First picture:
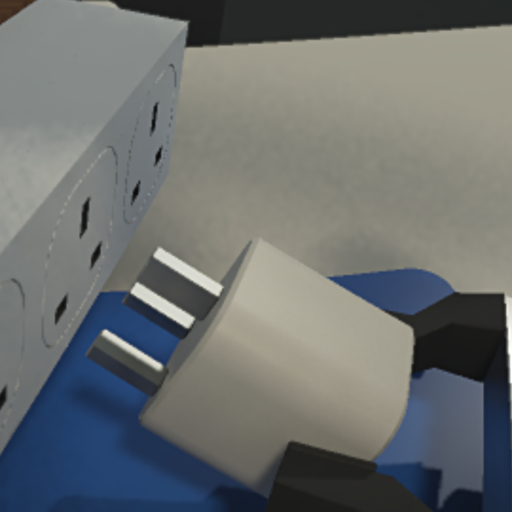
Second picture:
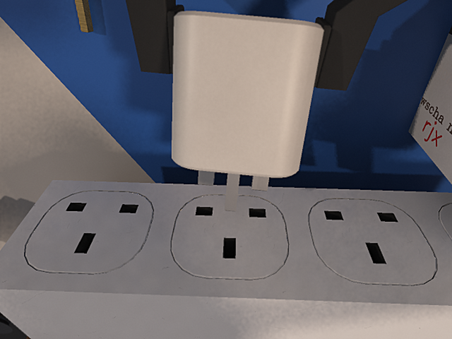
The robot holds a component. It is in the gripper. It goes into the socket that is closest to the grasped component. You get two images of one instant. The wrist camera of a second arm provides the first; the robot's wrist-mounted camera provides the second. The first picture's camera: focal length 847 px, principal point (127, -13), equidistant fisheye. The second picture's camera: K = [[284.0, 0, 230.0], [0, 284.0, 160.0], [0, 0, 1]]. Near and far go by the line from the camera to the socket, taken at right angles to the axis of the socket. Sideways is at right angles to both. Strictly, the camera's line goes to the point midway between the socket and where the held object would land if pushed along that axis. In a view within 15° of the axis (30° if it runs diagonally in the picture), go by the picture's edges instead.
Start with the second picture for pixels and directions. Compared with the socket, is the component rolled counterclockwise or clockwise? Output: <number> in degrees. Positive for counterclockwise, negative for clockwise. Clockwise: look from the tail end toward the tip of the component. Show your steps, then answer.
Across its tip, its midline runs from (194, 193) to (268, 200)
Matched to the socket, that would run from (194, 193) to (268, 199)
So it's rolled about 2° clockwise
Answer: -2
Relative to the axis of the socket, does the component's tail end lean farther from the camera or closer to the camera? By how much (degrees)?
farther, 20°
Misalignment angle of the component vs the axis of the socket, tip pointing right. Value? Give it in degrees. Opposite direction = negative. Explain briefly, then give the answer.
Tip at (231, 196)
50 mm back along its center line: (245, 57)
If it were straight, that would be at (235, 68)
The difference has a component of 10.9 px right
At about 3.38 px/mm, that's 10.9 / 3.38 = 3.2 mm
Its tail end leans asin(3.2 / 50) = 4° that way, so its tip points left
Answer: -4
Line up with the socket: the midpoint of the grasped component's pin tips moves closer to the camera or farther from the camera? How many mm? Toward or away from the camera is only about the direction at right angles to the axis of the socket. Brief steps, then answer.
The second picture: tip at (231, 196), socket at (230, 231)
The first picture: tip at (130, 286), socket at (82, 246)
Let g be the gap along the axis, d the offset away from the second picture's camera, and s the offset to the right in the second picture
s ≈ 0.2 mm
In the second picture it looks 12.7 mm out along the axis: 0.6 g + 0.8 d = 12.7
In the first picture it looks 12.3 mm out along the axis: 0.97 g + 0.15 d - 0.2 s = 12.3
Solving: g = 11.6 mm, d = 7.2 mm
Answer: closer, 7.2 mm
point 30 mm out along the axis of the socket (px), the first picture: (218, 280)
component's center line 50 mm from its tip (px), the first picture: (325, 402)
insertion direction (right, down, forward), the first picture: [-0.95, -0.18, 0.26]
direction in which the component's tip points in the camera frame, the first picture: [-0.84, -0.51, 0.20]
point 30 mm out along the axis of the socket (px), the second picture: (231, 173)
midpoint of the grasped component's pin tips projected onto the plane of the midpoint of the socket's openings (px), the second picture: (231, 216)
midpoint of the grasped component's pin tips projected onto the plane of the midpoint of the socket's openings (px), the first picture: (79, 273)
